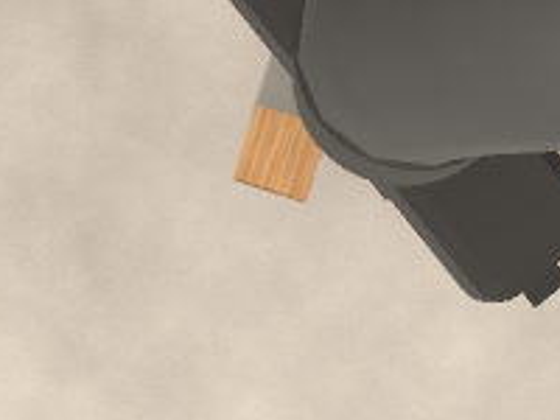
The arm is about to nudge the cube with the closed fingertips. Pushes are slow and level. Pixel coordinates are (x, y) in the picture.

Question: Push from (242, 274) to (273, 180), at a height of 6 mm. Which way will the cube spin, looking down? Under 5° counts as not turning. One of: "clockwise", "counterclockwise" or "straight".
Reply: straight
